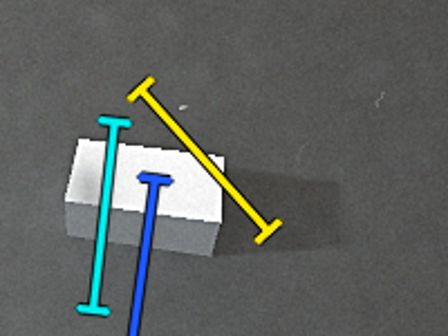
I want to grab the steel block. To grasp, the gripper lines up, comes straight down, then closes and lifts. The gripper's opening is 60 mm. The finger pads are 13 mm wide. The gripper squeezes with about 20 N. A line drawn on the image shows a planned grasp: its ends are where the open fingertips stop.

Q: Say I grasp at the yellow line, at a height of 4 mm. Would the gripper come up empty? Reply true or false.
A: true
